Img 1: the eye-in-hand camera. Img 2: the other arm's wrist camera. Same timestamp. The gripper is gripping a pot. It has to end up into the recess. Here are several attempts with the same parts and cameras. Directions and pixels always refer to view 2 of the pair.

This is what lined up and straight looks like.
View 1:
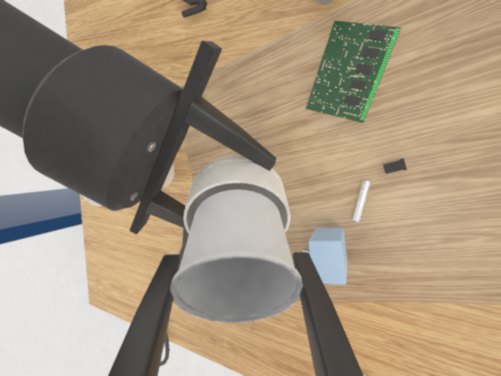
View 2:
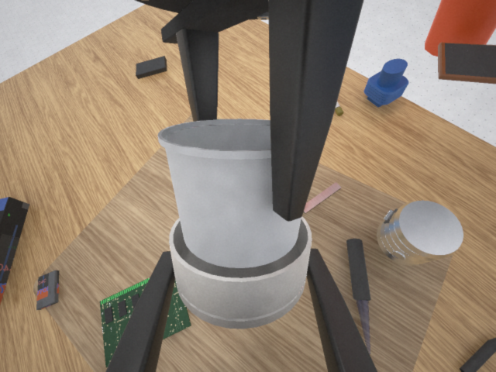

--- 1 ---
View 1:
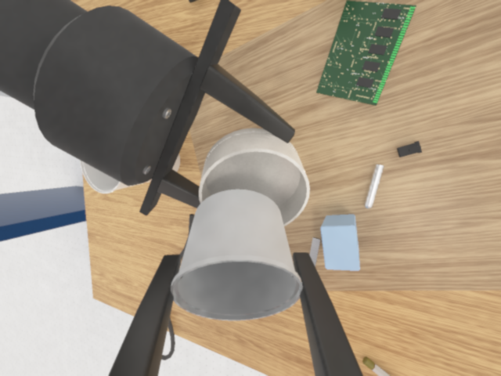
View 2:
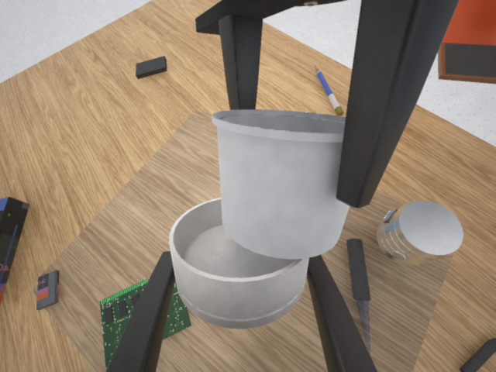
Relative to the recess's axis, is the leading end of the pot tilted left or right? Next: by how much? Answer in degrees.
2° left
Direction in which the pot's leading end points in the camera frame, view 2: [-0.05, 0.91, 0.41]
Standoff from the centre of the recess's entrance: 4 mm

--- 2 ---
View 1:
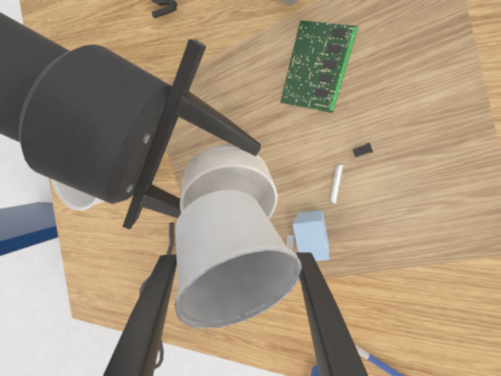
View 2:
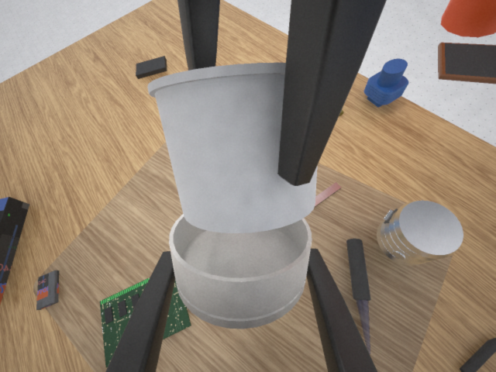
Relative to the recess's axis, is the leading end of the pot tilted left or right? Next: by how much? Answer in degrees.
5° right
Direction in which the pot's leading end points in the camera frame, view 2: [0.08, 0.95, 0.29]
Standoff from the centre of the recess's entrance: 15 mm

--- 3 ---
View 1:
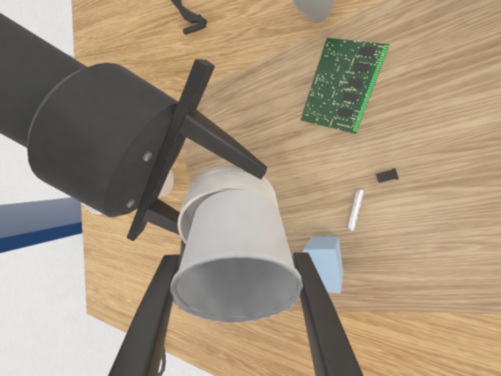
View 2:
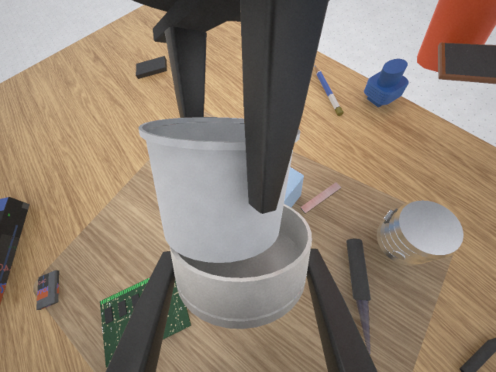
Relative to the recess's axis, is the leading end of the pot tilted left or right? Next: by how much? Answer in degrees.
2° left
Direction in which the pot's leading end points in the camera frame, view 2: [-0.04, 0.92, 0.40]
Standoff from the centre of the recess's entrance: 1 mm
